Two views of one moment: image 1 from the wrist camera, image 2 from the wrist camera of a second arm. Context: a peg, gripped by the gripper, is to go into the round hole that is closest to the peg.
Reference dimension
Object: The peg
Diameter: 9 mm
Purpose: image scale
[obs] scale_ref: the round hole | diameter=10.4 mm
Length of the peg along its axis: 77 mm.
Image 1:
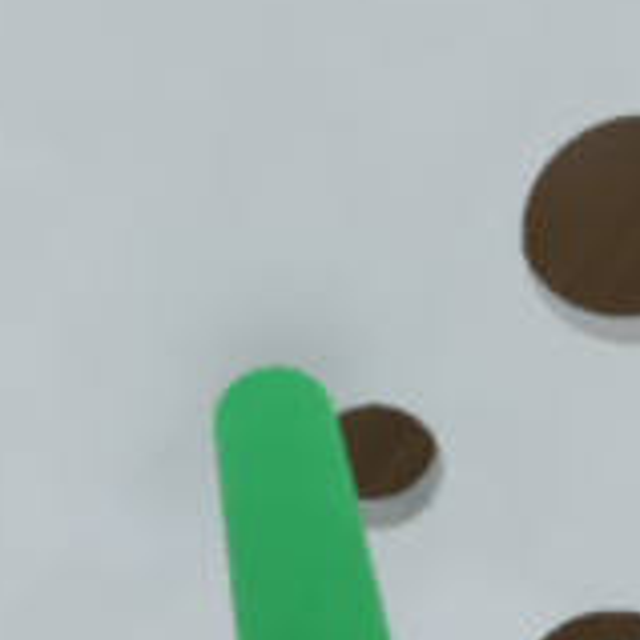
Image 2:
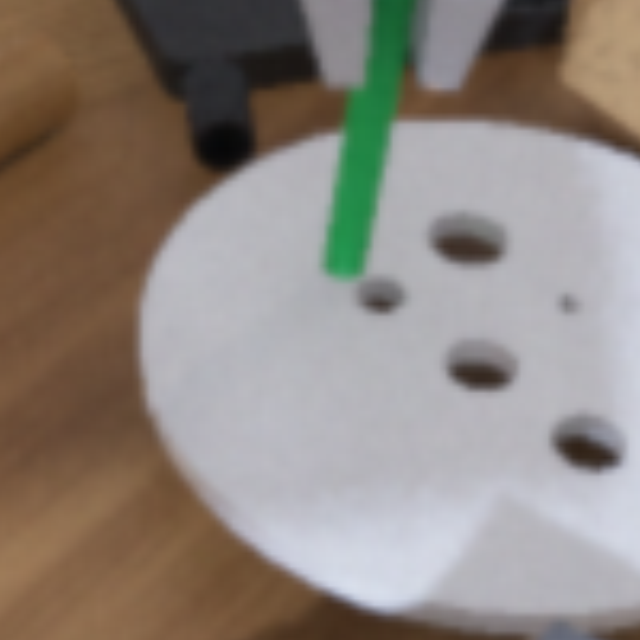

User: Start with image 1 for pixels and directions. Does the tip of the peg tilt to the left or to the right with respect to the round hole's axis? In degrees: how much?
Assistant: 5° left
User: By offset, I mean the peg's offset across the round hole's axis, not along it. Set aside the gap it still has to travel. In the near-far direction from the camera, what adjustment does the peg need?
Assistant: Move it farther from the camera.
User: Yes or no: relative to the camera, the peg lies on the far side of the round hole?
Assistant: No
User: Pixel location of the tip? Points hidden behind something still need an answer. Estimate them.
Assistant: (273, 421)
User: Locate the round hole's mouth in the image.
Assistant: (373, 470)
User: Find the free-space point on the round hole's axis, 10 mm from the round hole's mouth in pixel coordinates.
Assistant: (377, 527)
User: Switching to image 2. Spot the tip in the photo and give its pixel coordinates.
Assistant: (343, 267)
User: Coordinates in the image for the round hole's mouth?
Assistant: (380, 294)
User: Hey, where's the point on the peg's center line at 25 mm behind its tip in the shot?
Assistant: (361, 166)
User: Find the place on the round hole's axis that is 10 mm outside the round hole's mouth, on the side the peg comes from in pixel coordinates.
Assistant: (383, 255)
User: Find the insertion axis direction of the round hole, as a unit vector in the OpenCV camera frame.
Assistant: [-0.02, 0.61, 0.79]
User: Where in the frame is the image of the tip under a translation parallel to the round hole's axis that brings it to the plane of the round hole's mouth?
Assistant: (342, 276)
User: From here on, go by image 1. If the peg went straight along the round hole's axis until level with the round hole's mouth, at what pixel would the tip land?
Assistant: (274, 408)
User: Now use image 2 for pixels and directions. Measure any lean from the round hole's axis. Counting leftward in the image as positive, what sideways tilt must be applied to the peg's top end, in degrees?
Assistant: 4°
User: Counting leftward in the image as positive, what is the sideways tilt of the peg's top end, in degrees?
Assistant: -4°
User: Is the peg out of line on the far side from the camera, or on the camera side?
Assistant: On the far side from the camera, 4.4 mm.
